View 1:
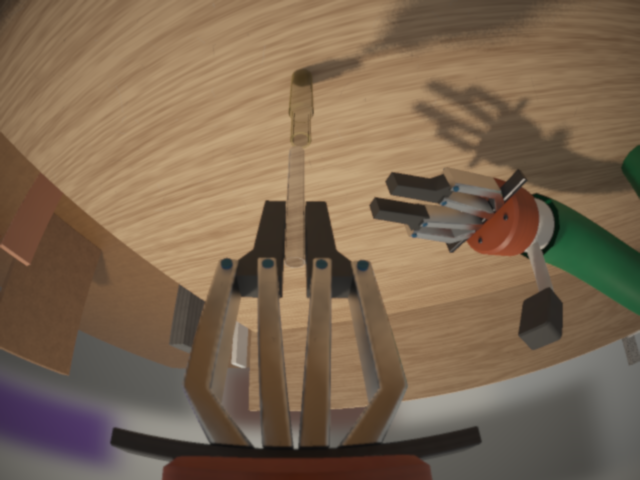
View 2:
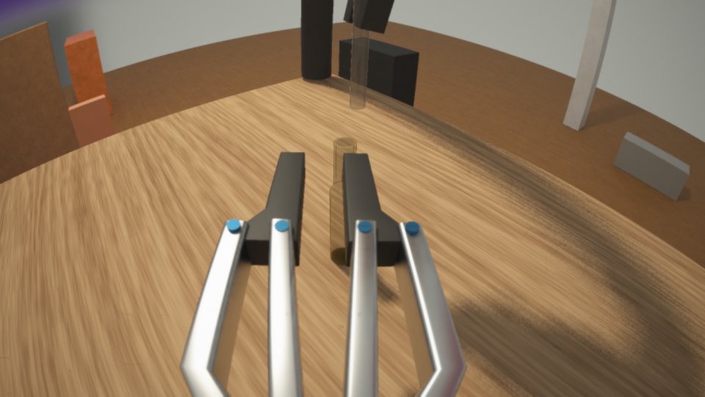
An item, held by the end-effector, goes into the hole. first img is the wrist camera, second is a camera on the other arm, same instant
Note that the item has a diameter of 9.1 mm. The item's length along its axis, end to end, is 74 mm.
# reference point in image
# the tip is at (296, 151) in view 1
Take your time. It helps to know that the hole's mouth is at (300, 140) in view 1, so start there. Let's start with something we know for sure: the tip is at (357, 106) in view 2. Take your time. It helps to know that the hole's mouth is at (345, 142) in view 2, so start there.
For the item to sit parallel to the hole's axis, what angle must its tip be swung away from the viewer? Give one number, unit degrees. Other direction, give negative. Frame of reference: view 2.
0
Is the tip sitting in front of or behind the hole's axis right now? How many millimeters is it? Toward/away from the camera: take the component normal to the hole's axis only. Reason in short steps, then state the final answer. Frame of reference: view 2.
View 2: tip at (357, 106), hole at (345, 142)
View 1: tip at (296, 151), hole at (300, 140)
Let g be the gap along the axis, d the offset away from view 2's camera, and s the offset to the right in view 2
s ≈ 6.2 mm
In view 2 it looks 20.6 mm out along the axis: 0.88 g + 0.47 d - 0.01 s = 20.6
In view 1 it looks -2.3 mm across the axis (right is positive): -0.94 d + 0.34 s = -2.3
Solving: g = 21.0 mm, d = 4.7 mm
=> behind, 4.7 mm
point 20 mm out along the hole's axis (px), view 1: (300, 160)
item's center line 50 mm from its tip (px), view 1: (295, 218)
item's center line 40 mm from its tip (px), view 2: (360, 37)
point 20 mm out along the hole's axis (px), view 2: (346, 110)
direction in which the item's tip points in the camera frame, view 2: [-0.04, 0.80, 0.60]
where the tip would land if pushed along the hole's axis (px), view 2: (355, 139)
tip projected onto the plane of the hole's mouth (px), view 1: (297, 131)
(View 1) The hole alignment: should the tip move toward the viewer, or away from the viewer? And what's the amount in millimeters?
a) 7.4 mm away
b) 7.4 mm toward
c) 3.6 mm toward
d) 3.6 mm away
a
